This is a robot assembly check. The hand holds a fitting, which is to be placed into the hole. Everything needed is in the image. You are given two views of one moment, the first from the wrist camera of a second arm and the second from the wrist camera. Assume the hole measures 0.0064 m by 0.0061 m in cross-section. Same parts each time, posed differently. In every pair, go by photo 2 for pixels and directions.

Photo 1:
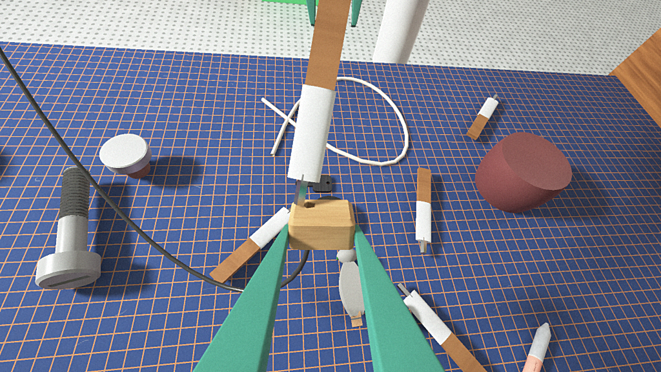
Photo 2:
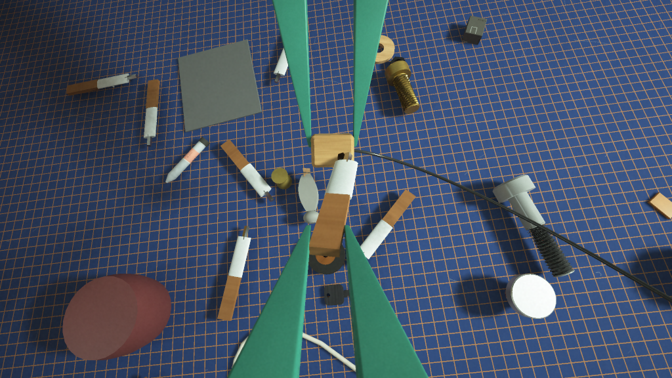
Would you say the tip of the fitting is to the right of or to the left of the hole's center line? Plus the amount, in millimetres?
right, 5.0 mm

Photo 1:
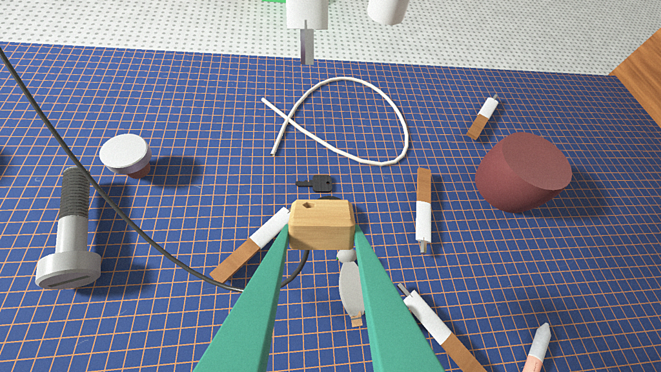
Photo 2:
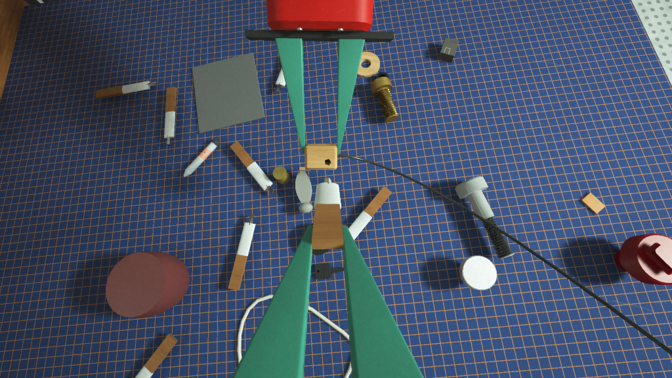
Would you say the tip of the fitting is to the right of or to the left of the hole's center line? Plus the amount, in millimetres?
0.0 mm

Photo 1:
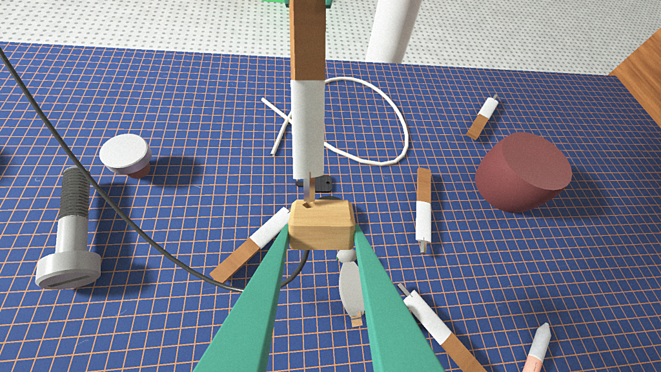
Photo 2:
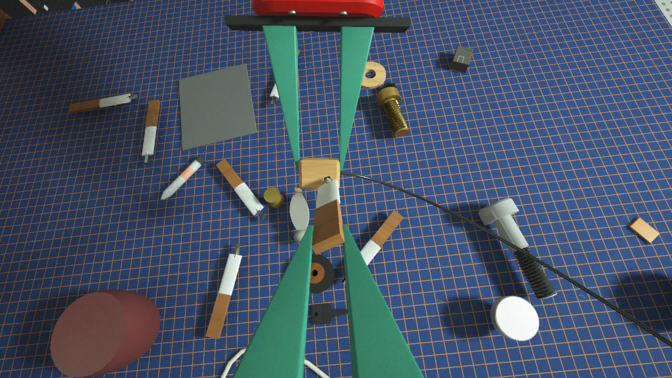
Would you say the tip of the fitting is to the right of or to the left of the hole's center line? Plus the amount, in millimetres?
right, 0.1 mm

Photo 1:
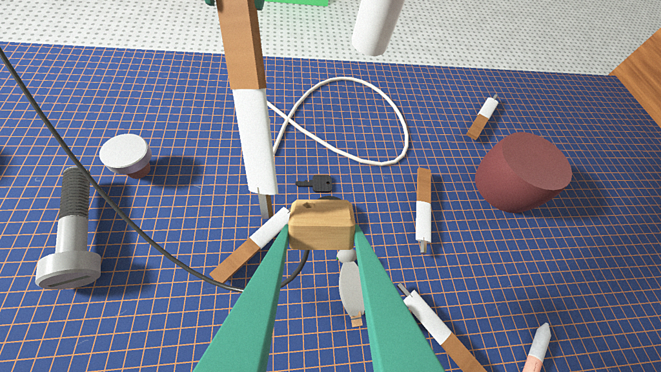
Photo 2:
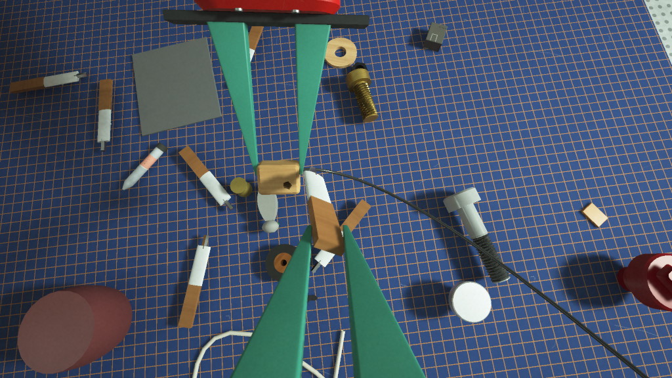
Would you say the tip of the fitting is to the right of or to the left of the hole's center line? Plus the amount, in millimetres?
right, 17.5 mm
